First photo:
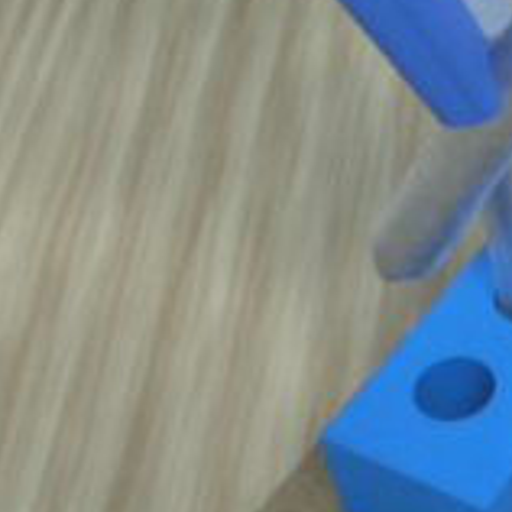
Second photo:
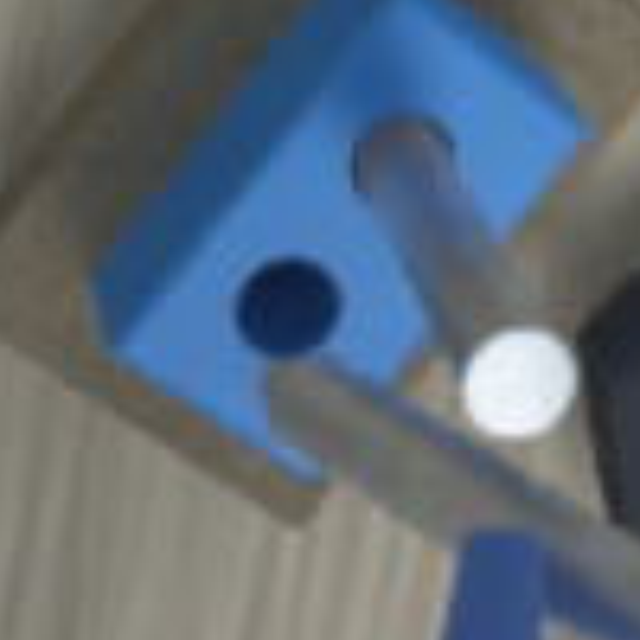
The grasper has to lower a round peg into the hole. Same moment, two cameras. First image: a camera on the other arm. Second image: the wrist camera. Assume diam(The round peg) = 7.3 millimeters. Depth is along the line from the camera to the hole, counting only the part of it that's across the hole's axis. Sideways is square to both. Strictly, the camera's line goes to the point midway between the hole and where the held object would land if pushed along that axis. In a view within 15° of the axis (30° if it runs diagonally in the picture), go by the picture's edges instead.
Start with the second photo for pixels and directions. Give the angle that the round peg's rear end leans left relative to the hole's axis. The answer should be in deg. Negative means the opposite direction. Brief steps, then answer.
Leading end at (270,376)
30 mm back along its center line: (558,557)
If it were straight, that would be at (338,574)
The difference has a component of 214.9 px right
At about 15.74 px/mm, that's 214.9 / 15.74 = 13.7 mm
Its rear end leans asin(13.7 / 30) = 27° that way, so its leading end points left
=> -27
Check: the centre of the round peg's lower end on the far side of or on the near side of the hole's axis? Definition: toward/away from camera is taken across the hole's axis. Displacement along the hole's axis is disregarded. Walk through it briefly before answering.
The second photo: leading end at (270,376), hole at (288,308)
The first photo: leading end at (387,272), hole at (454,388)
Let g be the gap along the axis, d the offset away from the second photo's camera, and s the offset to the right in the second photo
s ≈ -2.9 mm
In the second photo it looks 4.1 mm out along the axis: 0.42 g + 0.91 d + 0.01 s = 4.1
In the first photo it looks 12.7 mm out along the axis: 0.62 g - 0.77 d + 0.16 s = 12.7
Solving: g = 17.1 mm, d = -3.3 mm
=> Near side
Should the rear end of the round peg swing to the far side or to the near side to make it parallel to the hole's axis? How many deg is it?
16° to the near side
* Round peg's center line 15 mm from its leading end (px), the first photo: (449,182)
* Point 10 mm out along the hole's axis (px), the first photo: (439,328)
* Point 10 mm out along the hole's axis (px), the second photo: (307,360)
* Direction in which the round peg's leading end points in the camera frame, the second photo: [-0.71, -0.25, 0.66]
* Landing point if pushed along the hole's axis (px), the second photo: (239,285)
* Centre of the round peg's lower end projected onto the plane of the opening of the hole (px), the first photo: (415,377)
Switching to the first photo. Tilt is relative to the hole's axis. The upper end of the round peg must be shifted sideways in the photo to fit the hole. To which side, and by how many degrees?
Left, 30°
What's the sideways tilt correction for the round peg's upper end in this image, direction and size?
Left, 30°
